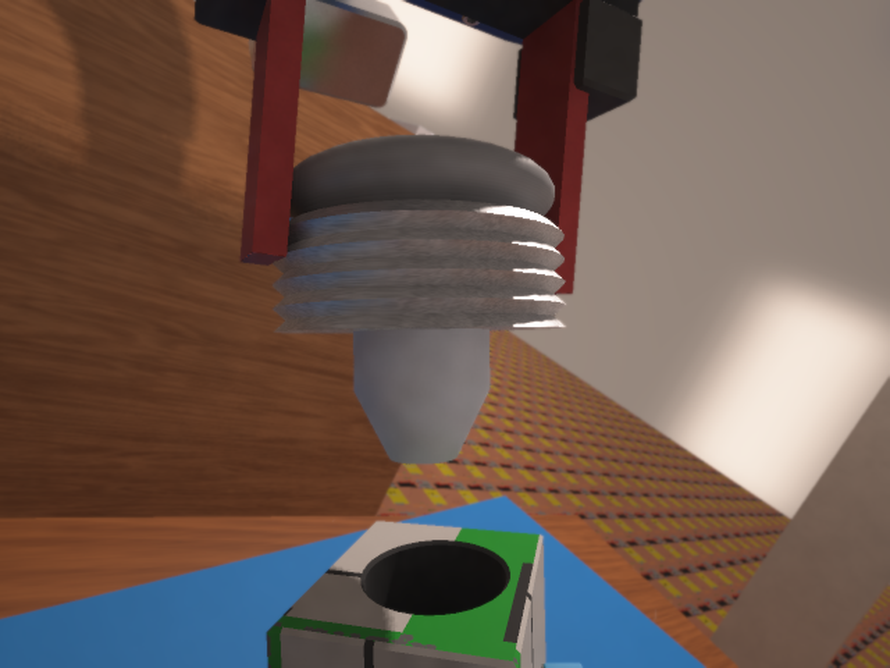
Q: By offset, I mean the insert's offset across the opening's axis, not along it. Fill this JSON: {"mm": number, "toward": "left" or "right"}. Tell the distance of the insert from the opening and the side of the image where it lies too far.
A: {"mm": 1.7, "toward": "left"}
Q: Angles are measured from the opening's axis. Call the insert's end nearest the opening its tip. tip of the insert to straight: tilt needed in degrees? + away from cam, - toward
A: +3°
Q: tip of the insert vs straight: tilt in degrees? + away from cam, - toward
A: -3°
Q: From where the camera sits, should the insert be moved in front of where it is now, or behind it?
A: in front
